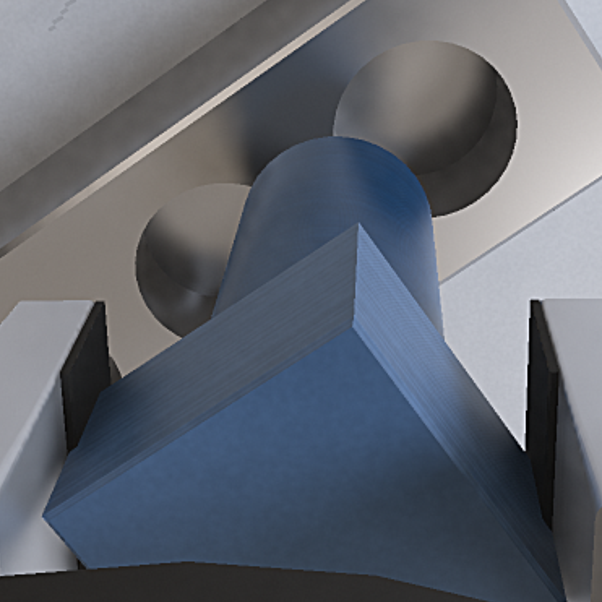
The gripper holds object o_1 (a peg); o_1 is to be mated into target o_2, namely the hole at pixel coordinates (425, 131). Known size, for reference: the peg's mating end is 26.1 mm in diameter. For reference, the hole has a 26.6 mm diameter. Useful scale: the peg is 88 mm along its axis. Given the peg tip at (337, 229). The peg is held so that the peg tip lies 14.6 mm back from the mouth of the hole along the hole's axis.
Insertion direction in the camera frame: [-0.08, -0.43, 0.90]
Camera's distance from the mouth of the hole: 21.6 cm
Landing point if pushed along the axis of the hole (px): (331, 192)

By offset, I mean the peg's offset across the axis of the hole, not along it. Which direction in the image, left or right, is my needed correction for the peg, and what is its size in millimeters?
Right, 15 mm

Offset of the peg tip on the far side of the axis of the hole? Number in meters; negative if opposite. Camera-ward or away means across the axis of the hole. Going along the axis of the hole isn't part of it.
0.005

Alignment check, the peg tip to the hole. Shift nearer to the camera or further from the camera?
Nearer

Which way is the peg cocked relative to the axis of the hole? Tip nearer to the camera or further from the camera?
Further

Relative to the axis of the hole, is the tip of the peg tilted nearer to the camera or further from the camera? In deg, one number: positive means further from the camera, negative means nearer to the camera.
4.7

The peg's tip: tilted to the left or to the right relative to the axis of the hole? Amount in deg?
4.0 degrees right

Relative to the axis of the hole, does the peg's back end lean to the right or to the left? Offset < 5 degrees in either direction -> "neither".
neither
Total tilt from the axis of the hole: 6.2 degrees
